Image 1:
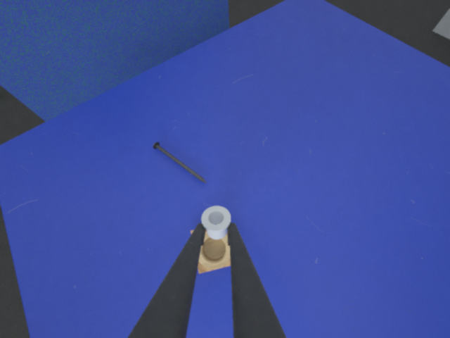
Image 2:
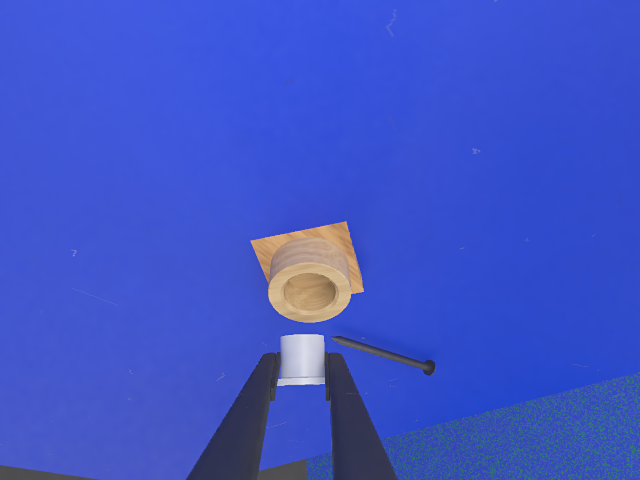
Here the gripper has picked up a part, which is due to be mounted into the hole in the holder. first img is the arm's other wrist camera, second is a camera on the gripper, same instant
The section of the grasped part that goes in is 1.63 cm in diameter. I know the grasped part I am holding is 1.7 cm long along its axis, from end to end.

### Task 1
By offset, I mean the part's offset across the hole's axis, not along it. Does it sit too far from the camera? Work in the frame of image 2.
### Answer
Yes.
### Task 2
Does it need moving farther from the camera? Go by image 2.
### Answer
No.
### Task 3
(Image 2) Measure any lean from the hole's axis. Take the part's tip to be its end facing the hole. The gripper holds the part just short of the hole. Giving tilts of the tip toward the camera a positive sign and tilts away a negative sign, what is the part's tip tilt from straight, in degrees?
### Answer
+34.1°
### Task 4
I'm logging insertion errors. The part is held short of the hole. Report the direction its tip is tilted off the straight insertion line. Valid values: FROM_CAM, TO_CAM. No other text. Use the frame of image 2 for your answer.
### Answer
TO_CAM
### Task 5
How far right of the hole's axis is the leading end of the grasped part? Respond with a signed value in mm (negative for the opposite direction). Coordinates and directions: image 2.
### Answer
-2.6
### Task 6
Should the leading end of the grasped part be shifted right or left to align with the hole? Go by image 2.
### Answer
Right
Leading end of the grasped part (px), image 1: [217, 230]
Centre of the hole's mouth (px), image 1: [213, 248]
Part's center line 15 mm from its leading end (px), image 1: [216, 219]
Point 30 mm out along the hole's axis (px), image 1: [211, 254]
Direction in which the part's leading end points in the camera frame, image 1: [0.03, 0.73, 0.68]
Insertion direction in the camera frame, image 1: [0.01, 0.22, 0.97]
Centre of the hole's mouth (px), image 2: [309, 294]
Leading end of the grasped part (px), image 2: [302, 336]
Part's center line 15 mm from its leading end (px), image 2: [303, 378]
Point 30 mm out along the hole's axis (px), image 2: [309, 361]
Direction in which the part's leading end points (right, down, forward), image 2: [-0.03, -0.95, 0.31]
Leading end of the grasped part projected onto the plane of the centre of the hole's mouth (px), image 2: [302, 322]
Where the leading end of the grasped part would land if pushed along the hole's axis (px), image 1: [217, 229]
